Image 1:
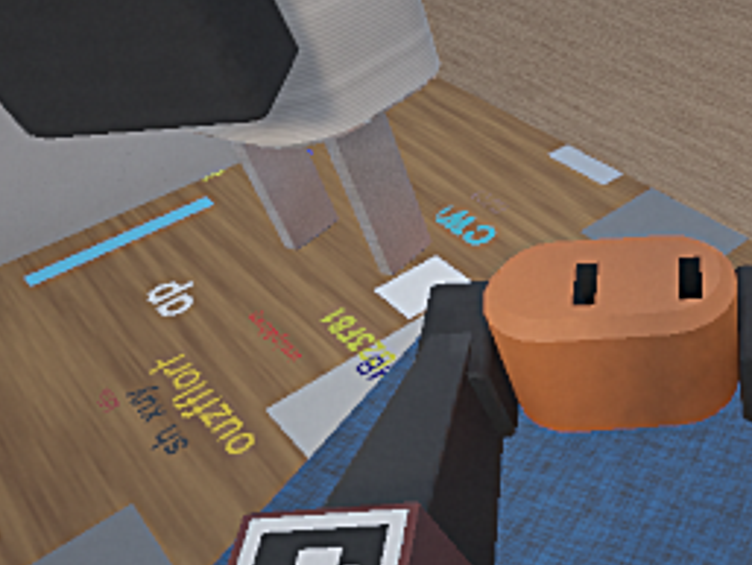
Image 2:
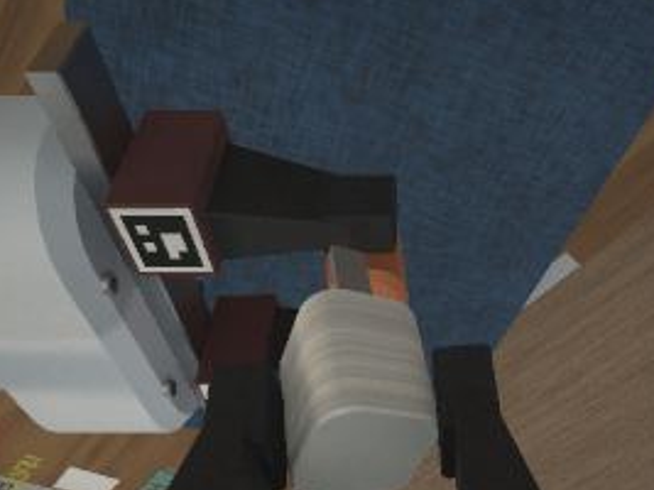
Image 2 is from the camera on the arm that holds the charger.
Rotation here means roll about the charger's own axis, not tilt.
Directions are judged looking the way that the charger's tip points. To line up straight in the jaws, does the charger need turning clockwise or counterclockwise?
counterclockwise
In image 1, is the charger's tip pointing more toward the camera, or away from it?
away
